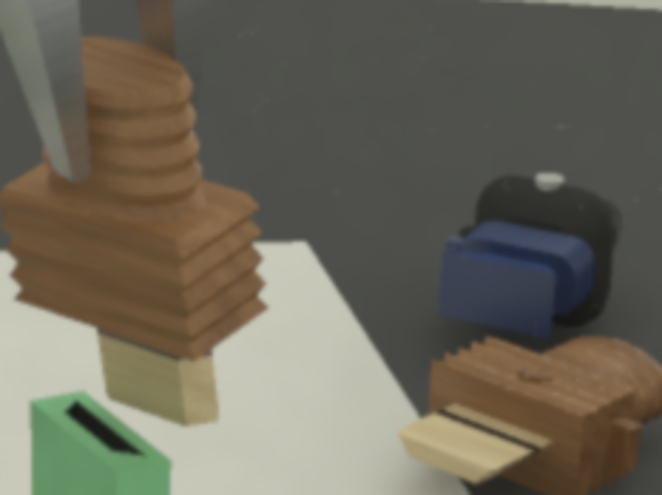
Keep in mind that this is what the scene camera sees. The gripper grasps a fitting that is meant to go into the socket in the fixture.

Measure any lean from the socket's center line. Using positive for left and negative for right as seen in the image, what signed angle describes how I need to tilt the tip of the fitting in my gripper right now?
7°
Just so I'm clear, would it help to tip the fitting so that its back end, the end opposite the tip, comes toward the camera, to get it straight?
No
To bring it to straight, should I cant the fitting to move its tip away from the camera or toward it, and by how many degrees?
Tip toward the camera, 8°
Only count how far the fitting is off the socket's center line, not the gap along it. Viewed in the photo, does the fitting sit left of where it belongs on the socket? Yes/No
No
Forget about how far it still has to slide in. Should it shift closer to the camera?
Yes
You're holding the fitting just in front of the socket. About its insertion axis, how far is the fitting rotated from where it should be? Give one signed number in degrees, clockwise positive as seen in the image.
-21°
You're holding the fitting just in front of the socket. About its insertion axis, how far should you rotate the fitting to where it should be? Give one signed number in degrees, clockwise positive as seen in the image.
+21°
